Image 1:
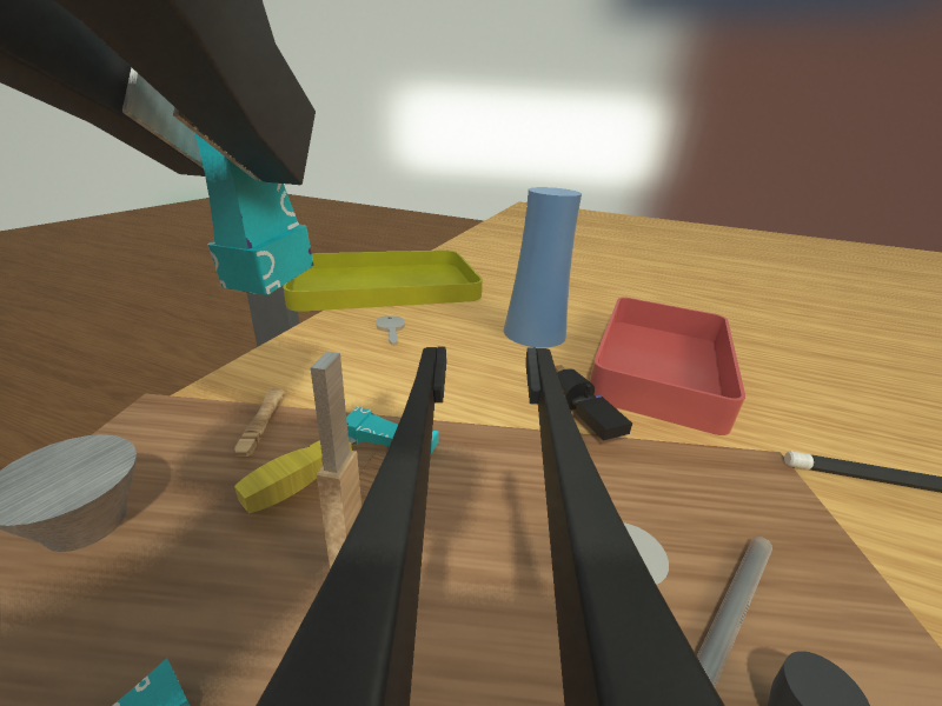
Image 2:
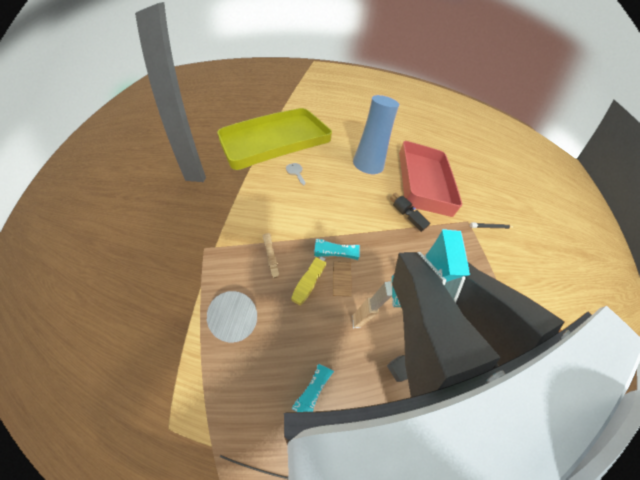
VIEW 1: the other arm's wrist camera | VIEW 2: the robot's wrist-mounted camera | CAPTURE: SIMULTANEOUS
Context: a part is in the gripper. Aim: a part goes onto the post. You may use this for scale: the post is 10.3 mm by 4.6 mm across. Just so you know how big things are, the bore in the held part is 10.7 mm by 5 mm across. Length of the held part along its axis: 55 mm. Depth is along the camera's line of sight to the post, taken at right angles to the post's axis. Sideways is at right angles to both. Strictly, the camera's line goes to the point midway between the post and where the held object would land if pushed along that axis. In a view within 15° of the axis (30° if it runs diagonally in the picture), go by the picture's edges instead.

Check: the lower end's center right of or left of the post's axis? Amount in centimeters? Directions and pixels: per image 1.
1.1 cm left

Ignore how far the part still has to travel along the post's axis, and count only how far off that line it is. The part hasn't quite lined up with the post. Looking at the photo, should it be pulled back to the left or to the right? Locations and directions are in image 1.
It should be pulled back to the right.
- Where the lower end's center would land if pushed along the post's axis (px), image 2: [385, 306]
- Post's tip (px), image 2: [389, 288]

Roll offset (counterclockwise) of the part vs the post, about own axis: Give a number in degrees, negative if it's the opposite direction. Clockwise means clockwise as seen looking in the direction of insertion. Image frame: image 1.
-7

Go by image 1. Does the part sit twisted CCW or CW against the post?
It sits twisted 7° CW.
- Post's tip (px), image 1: [325, 360]
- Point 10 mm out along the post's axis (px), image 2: [394, 283]
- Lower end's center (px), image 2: [402, 291]
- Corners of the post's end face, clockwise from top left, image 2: [384, 281], [390, 281], [393, 295], [387, 295]
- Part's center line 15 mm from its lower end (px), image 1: [254, 214]

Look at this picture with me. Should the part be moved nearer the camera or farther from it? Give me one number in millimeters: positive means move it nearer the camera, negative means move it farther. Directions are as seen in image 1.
-8 mm

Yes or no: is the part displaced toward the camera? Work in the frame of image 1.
Yes

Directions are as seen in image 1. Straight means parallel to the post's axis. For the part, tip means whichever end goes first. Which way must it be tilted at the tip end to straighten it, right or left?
left

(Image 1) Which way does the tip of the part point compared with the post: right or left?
Right
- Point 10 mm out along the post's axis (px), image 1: [322, 330]
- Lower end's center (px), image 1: [270, 276]
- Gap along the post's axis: 3.0 cm

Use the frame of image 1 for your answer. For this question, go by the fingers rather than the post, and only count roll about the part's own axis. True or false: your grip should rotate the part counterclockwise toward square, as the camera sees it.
True
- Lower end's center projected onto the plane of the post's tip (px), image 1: [287, 379]
